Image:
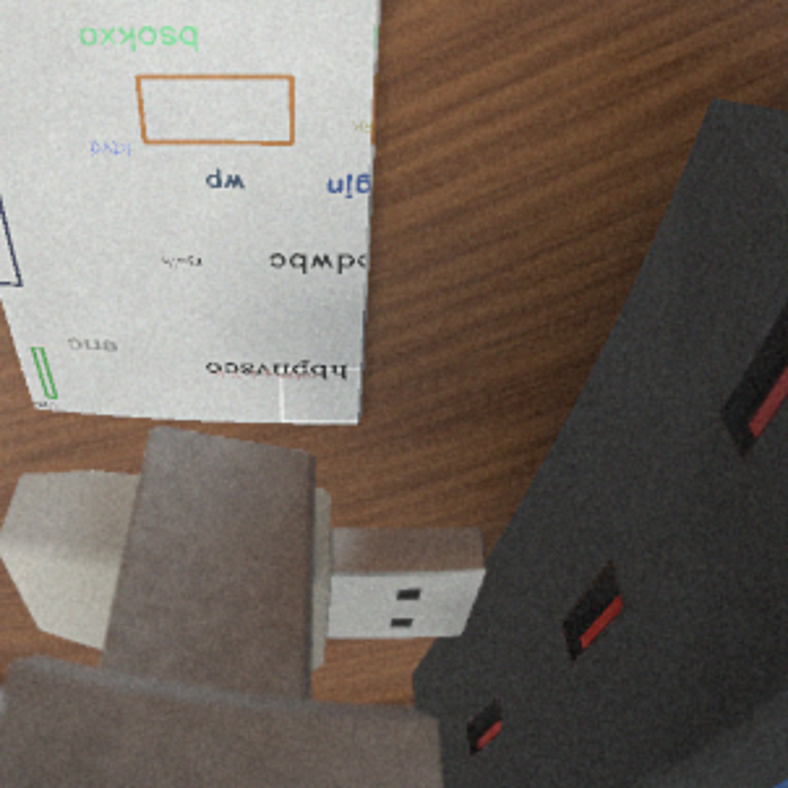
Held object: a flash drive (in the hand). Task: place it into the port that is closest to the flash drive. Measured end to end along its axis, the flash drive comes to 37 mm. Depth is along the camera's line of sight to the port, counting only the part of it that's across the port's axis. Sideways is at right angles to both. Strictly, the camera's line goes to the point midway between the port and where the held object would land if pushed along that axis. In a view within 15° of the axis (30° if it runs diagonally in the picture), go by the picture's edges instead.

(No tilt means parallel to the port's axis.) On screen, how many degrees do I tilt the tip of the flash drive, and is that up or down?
3°, down
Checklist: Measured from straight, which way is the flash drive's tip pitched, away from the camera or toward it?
The tip is pitched 7° toward the camera.
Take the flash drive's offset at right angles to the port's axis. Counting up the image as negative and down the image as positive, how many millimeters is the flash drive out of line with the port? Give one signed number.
-4 mm
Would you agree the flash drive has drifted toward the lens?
Yes
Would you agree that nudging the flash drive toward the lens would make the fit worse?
Yes
